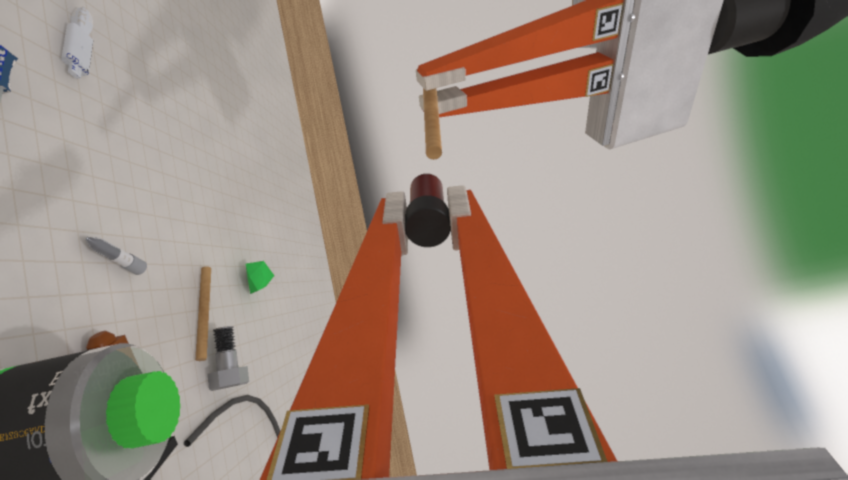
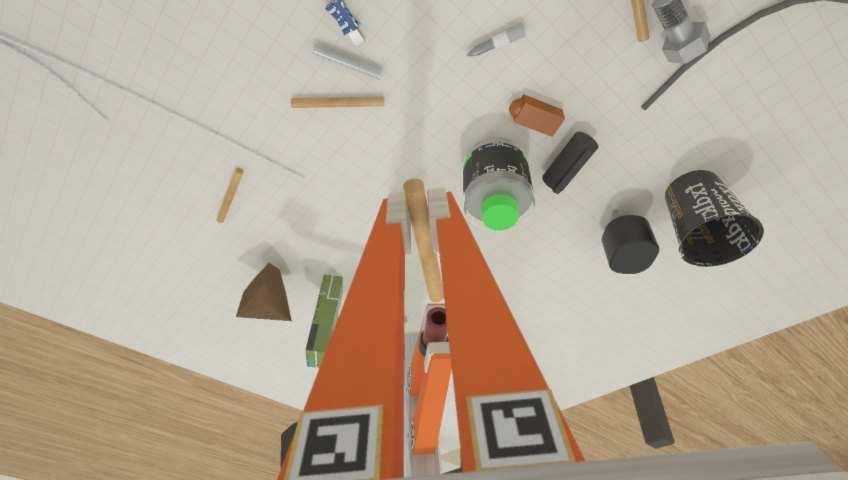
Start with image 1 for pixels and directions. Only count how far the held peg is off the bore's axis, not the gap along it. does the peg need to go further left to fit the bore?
yes

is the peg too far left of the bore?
no

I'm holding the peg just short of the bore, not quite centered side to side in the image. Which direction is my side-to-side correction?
Leftward.

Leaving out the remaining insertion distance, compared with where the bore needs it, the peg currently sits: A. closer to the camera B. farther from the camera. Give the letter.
A

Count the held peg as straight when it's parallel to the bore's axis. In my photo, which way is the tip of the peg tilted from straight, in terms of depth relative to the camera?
Away from the camera

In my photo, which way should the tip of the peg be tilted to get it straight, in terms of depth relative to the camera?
Toward the camera
